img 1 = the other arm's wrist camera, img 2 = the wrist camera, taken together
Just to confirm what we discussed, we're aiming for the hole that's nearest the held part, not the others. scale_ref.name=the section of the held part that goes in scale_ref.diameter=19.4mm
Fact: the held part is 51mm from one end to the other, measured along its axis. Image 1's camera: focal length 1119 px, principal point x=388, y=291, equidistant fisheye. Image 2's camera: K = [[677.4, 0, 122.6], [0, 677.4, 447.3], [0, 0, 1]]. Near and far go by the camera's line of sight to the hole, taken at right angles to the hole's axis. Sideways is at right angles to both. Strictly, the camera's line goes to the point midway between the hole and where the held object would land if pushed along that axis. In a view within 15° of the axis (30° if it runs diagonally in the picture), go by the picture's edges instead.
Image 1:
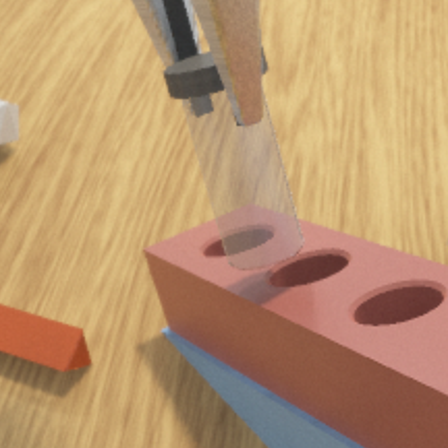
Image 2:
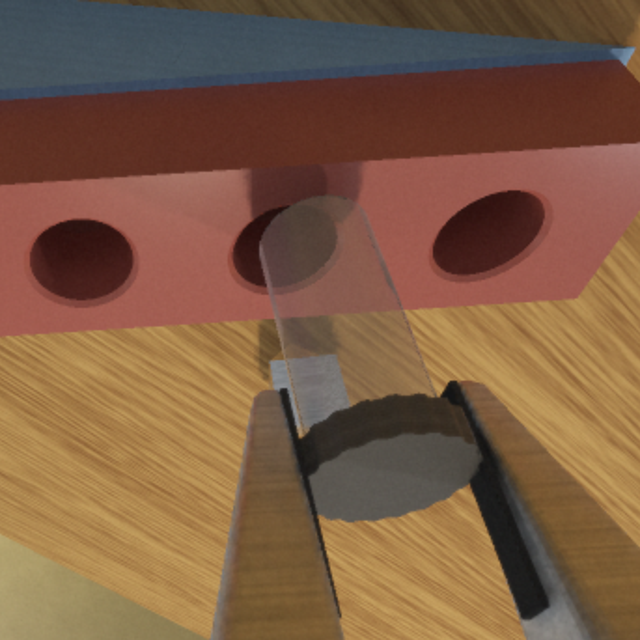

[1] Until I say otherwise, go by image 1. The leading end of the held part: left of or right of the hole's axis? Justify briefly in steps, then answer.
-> Tip at x=266, y=255, hole at x=307, y=267
Gap along the axis ≈ 6.6 mm
Pushed straight in, it lands at x=273, y=279
Its miss has a component of 35.7 px left
Scale that way ≈ 4.01 px/mm
Offset = 35.7 / 4.01 = 8.9 mm
Final answer: left

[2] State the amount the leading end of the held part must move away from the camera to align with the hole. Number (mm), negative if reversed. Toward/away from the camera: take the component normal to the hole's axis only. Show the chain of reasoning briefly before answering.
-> Image 1: tip at x=266, y=255, hole at x=307, y=267
Image 2: tip at x=312, y=238, hole at x=285, y=252
Let g be the gap along the axis, d the offset away from image 1's camera, and s the offset to the right in image 1
s ≈ -8.9 mm
In image 1 it looks 5.6 mm out along the axis: 0.94 g + 0.35 d + 0.01 s = 5.6
In image 2 it looks 5.2 mm across the axis (right is positive): 0.71 d - 0.7 s = 5.2
Solving: g = 6.6 mm, d = -1.5 mm
Final answer: 1.5

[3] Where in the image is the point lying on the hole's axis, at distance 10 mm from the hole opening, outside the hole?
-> x=297, y=230

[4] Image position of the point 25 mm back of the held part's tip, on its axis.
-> x=240, y=160

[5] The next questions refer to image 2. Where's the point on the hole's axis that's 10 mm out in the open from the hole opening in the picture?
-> x=295, y=288

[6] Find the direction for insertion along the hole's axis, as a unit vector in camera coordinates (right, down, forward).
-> [-0.05, -0.83, 0.55]

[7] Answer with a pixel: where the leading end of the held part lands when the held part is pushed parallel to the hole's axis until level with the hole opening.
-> x=305, y=214

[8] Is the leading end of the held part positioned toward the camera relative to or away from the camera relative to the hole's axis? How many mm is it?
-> 7.3 mm toward

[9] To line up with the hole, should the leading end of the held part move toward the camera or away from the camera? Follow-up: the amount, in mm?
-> 7.3 mm away
